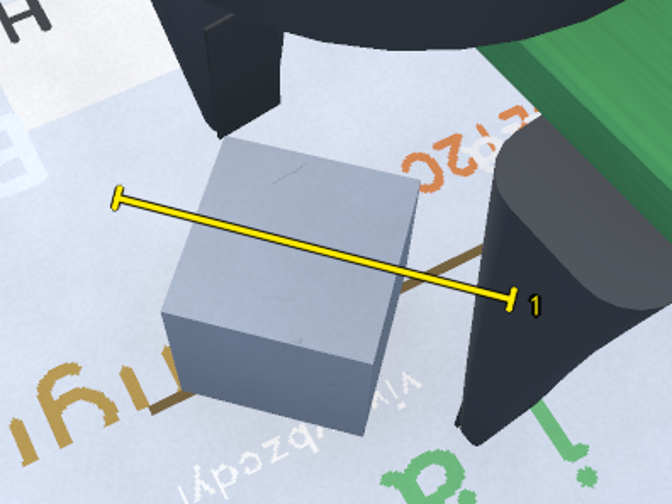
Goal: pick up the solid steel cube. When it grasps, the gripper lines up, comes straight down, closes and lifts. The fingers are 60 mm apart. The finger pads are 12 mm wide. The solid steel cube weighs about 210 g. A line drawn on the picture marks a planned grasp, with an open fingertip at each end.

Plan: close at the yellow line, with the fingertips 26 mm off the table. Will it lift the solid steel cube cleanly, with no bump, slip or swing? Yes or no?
Yes
